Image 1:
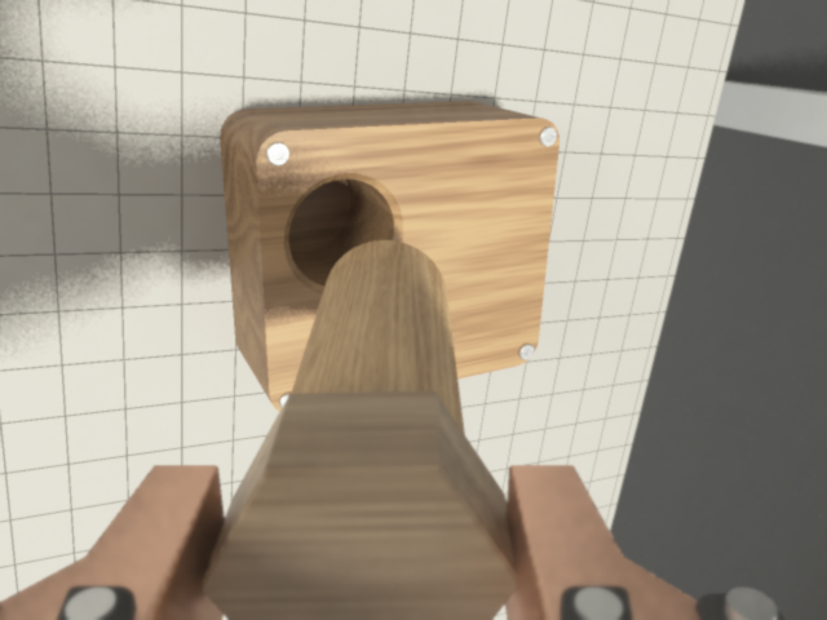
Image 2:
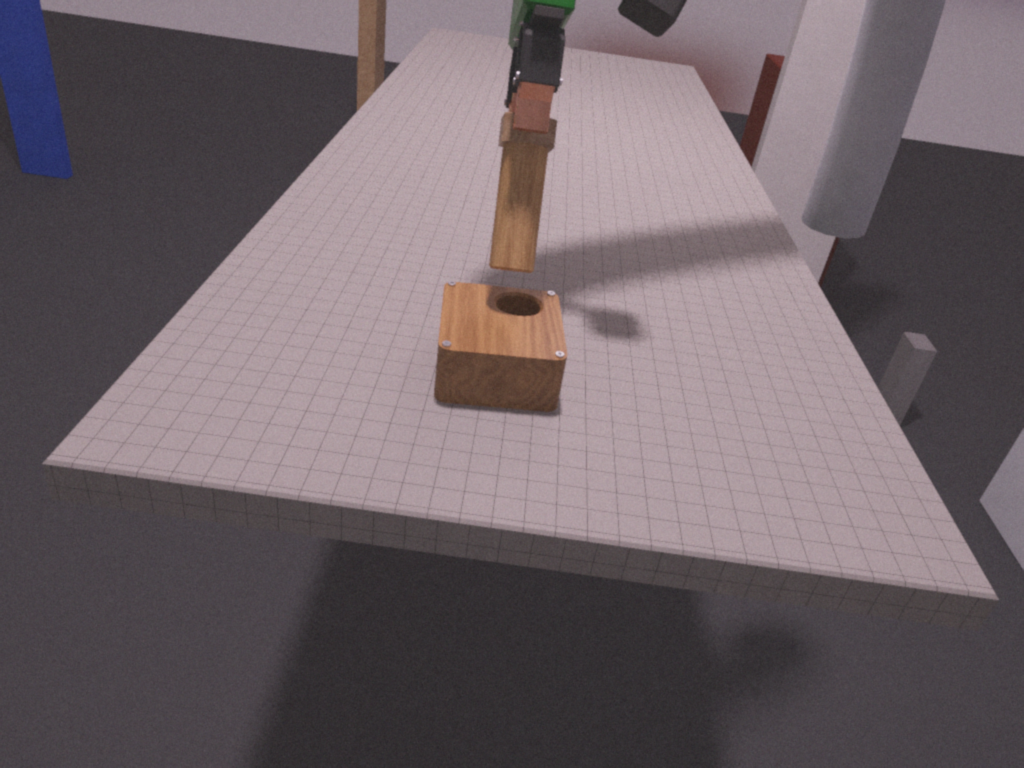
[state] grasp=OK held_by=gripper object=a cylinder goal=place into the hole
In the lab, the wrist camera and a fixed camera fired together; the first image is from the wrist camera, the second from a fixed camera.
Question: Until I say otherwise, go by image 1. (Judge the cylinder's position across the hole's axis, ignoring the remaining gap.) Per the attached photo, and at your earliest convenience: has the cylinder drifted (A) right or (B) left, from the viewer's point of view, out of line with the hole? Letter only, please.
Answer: A

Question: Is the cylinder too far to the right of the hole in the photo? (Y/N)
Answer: Y

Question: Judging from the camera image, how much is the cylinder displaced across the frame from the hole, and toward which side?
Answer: 0.7 mm toward the right

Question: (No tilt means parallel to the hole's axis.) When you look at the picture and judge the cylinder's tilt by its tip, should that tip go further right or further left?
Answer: The tip should go further left.

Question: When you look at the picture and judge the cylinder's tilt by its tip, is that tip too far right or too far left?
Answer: The tip is too far right.

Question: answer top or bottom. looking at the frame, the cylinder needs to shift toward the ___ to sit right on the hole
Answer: top

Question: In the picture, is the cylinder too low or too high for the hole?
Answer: It's too low in the picture.

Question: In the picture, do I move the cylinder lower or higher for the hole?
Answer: Move it higher in the picture.
